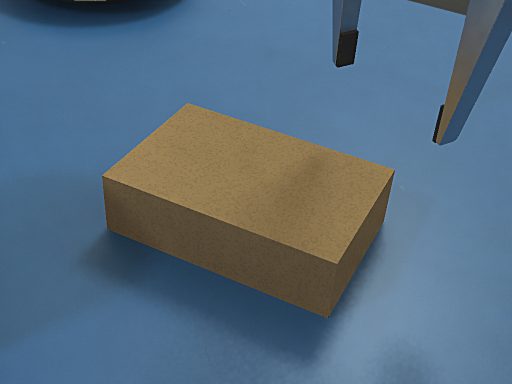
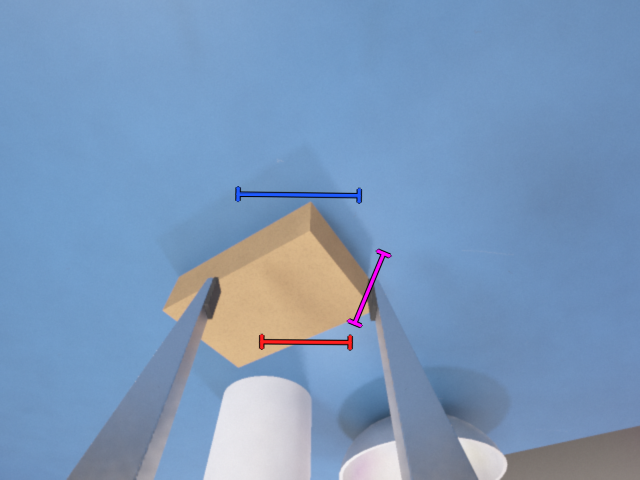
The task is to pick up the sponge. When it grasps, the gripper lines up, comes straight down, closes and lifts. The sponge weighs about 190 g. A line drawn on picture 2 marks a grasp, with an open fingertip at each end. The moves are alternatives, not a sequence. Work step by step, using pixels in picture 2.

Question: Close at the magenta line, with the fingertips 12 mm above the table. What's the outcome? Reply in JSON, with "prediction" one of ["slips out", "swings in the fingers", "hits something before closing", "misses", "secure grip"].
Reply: Open fingertips: (354, 323) and (383, 253)
Way in: clear.
The fingers overlap it by 18 mm from their tips.
They meet a corner or a slope.
That's too steep for friction to hold.
Answer: {"prediction": "slips out"}

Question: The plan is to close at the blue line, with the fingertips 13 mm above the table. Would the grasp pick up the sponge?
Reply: Open fingertips: (238, 194) and (359, 195)
Way in: clear.
Between the pads: nothing. They close 7 mm to the side of it.
Answer: No
